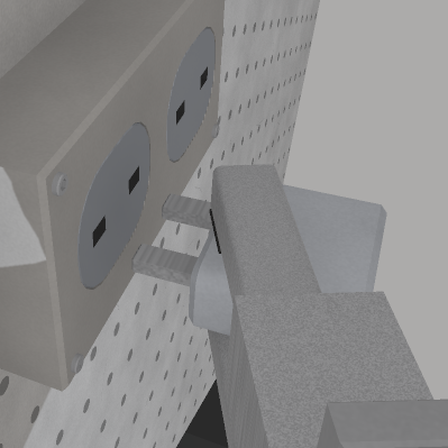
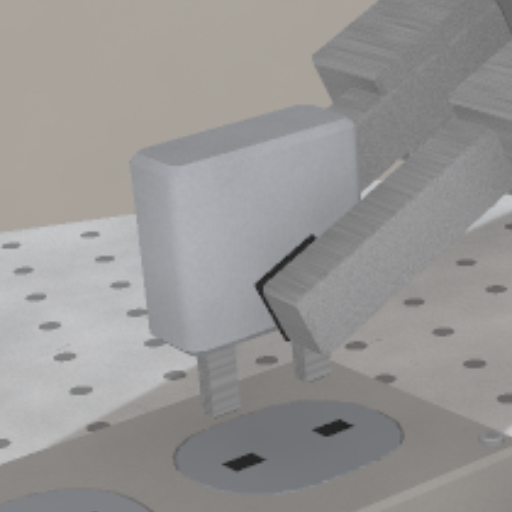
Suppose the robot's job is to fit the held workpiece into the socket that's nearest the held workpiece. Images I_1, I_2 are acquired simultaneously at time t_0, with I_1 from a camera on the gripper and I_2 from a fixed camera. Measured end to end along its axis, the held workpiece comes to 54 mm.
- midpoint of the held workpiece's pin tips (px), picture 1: (151, 230)
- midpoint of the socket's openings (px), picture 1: (117, 204)
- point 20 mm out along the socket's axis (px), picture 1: (192, 224)
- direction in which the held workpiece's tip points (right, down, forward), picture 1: [-0.92, -0.20, 0.35]
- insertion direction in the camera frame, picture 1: [-0.90, -0.22, 0.37]
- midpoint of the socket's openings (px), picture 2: (289, 444)
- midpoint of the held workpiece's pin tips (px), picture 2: (268, 394)
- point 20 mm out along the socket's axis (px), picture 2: (283, 350)
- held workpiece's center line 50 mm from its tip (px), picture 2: (245, 152)
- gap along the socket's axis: 9 mm
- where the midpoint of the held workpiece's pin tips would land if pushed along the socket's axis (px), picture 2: (271, 436)
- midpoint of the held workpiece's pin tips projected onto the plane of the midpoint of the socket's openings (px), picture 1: (118, 221)
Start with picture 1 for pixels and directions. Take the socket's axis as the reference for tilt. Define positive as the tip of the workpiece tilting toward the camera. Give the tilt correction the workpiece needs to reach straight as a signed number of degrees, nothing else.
-2
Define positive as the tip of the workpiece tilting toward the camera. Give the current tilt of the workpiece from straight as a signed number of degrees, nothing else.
2
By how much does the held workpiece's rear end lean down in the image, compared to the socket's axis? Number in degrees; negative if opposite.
-1
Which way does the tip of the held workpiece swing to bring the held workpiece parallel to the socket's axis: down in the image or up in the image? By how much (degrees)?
up, 1°
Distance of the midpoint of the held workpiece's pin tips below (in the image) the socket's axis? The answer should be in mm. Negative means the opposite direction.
4
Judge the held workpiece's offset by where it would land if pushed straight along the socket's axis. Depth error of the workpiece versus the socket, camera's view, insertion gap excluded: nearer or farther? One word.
farther
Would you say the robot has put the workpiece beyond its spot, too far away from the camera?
Yes
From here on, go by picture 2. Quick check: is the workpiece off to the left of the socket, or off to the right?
It's off to the left.
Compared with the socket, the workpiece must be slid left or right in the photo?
Right
